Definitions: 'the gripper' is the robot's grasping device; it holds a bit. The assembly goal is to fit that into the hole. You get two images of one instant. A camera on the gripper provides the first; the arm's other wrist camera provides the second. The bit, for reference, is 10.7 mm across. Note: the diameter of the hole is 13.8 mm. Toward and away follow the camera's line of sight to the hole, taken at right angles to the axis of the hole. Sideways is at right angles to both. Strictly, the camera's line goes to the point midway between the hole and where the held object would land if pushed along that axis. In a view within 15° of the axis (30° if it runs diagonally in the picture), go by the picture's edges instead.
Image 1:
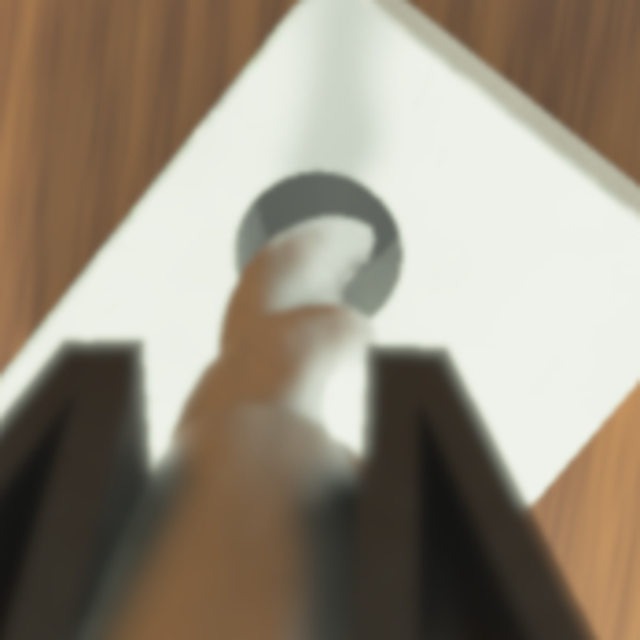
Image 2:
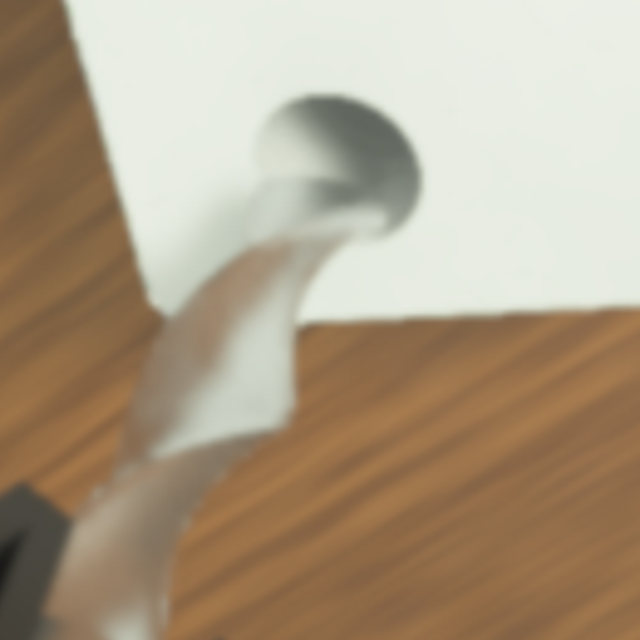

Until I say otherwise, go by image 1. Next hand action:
It's lined up and straight, so push it straight in.
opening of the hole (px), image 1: (318, 254)
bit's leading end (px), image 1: (314, 268)
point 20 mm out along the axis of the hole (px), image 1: (303, 315)
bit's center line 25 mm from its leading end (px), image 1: (293, 353)
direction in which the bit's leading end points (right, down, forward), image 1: [0.04, -0.17, 0.98]
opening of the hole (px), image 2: (337, 170)
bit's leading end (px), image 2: (319, 204)
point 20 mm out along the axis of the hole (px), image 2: (260, 312)
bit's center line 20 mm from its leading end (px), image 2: (238, 352)
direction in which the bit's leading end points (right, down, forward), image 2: [0.17, -0.42, 0.89]
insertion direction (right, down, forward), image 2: [0.17, -0.42, 0.89]
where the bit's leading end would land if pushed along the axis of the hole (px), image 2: (337, 170)
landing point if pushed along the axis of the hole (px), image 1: (318, 254)
